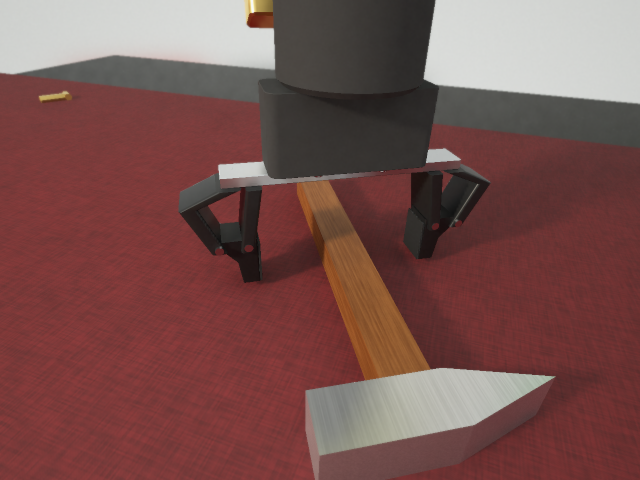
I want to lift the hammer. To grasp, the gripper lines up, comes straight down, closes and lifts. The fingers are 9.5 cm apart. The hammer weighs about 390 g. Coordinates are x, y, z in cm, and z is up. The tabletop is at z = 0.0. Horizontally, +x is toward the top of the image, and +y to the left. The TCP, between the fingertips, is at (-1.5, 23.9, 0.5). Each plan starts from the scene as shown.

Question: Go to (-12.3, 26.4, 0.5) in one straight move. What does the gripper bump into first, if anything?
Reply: The hammer

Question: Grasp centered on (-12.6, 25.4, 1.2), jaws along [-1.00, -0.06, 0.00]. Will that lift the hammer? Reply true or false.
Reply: true
